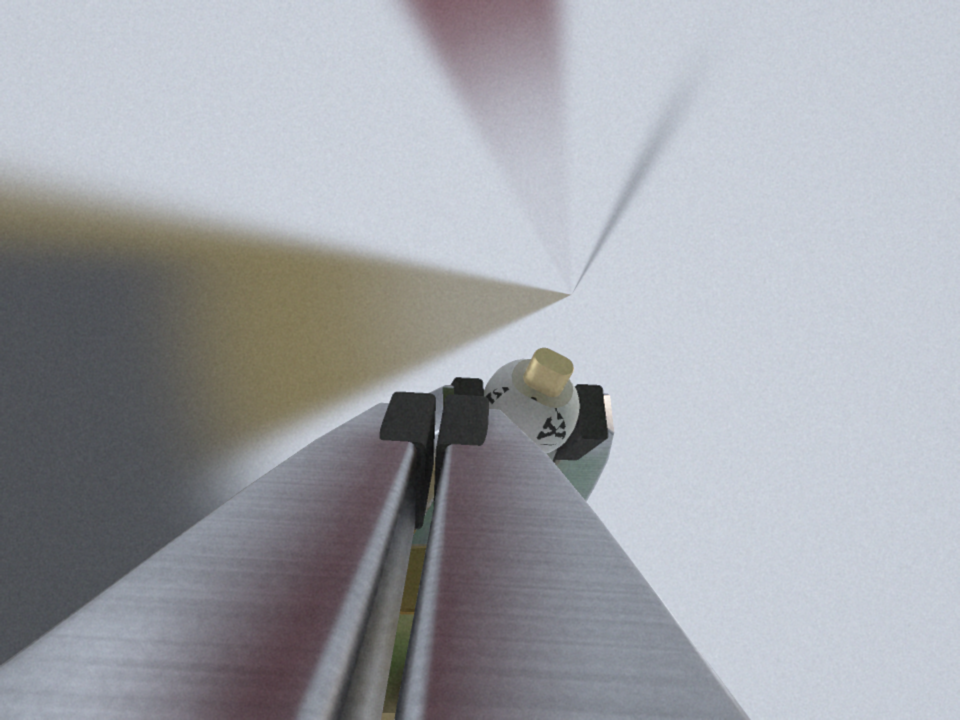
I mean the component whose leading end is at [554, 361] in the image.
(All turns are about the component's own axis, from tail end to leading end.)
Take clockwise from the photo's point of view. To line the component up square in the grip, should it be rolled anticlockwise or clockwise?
anticlockwise
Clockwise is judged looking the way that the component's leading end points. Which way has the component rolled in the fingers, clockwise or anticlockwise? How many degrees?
anticlockwise, 30°
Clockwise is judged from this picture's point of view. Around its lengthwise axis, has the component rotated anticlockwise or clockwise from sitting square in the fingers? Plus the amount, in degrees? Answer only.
clockwise, 30°
